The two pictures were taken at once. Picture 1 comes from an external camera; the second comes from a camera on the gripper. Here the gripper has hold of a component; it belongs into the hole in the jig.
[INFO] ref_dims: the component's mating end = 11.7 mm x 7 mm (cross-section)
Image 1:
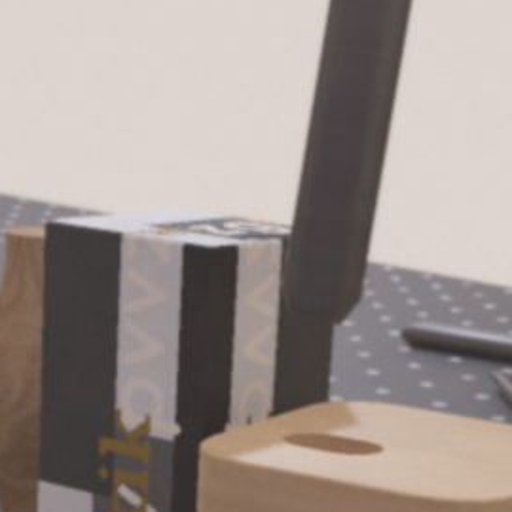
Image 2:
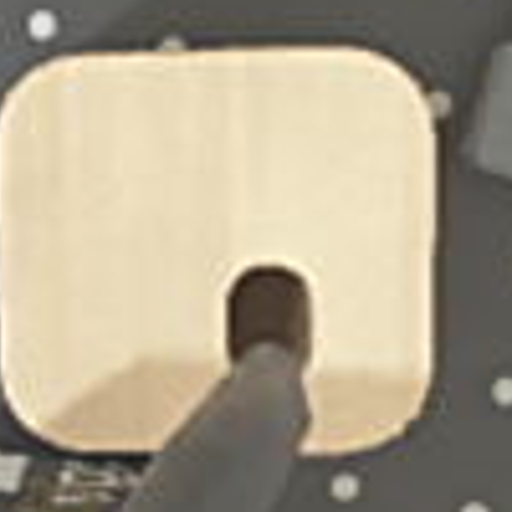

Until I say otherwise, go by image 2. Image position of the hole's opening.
(269, 325)
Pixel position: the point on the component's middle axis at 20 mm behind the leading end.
(251, 430)
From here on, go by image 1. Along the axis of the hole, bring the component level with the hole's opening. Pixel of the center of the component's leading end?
(308, 439)
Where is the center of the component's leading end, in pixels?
(316, 321)
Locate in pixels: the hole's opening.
(333, 443)
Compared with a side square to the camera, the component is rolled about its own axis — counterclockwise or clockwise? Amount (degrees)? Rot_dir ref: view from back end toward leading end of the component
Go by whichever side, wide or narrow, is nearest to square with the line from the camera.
14° clockwise
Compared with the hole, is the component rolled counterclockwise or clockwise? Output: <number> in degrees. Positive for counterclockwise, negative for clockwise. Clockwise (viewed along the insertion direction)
13
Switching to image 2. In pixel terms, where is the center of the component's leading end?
(278, 390)
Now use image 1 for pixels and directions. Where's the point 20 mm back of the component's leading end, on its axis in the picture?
(340, 180)
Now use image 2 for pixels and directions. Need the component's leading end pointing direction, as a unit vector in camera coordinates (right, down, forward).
[0.31, -0.12, 0.94]
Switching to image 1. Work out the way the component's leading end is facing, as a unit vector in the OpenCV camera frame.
[-0.17, 0.97, 0.15]
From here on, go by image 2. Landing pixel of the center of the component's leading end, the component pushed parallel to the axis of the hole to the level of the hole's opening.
(269, 359)
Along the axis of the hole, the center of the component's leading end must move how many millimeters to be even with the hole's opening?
17.2 mm
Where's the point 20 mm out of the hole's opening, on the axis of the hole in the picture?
(279, 358)
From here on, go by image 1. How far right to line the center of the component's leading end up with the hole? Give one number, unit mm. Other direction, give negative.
3.6
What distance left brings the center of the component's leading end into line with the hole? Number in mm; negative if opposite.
-3.6
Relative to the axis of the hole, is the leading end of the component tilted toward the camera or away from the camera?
Toward
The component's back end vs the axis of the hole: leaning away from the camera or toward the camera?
Away
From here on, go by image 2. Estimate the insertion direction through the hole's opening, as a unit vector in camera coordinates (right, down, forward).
[0.12, -0.14, 0.98]
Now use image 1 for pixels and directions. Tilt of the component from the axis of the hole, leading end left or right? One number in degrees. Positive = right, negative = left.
-6
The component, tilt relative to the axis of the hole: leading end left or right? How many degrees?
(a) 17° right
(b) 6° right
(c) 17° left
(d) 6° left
d
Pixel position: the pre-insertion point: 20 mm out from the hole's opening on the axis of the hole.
(342, 305)
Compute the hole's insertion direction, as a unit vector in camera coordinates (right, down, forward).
[-0.07, 0.95, 0.31]
